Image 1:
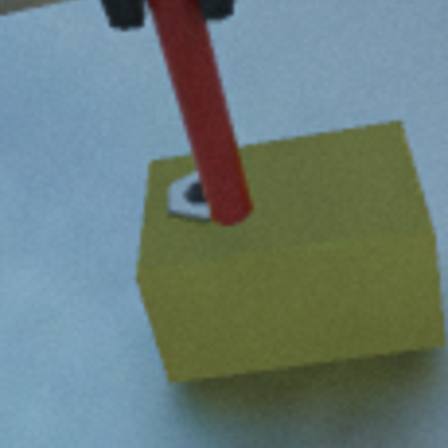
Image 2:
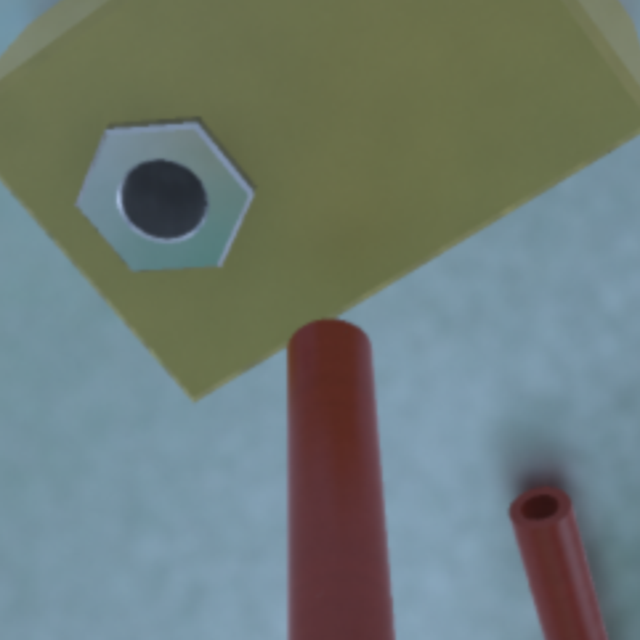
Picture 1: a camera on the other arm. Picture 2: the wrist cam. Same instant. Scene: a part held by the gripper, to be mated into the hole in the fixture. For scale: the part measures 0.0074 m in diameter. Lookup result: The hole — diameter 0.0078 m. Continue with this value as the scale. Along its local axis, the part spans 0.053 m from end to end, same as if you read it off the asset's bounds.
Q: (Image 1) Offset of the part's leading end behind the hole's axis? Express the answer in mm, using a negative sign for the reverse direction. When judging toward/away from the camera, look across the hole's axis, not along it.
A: -18.1
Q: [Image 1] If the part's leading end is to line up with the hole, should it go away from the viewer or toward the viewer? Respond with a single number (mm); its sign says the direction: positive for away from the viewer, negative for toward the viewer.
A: 18.1
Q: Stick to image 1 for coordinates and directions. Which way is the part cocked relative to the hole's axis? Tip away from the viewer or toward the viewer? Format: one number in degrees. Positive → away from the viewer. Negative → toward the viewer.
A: 11
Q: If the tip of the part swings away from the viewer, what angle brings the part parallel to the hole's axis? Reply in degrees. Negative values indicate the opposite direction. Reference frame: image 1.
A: -11
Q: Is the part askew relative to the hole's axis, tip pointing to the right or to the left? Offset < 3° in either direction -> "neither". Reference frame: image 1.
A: neither
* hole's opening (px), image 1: x=204, y=190
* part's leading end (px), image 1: x=231, y=208
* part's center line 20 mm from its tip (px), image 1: x=208, y=124
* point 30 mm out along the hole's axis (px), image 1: x=169, y=52
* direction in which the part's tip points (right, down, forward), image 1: [0.19, 0.71, 0.68]
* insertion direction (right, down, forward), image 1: [0.19, 0.83, 0.53]
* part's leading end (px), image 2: x=329, y=352
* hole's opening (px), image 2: x=162, y=201
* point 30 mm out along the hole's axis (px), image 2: x=80, y=386
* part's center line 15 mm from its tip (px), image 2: x=334, y=479
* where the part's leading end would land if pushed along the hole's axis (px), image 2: x=337, y=307
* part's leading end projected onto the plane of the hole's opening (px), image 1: x=239, y=243
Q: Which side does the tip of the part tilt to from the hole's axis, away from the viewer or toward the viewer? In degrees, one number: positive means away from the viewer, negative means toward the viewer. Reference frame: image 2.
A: -7
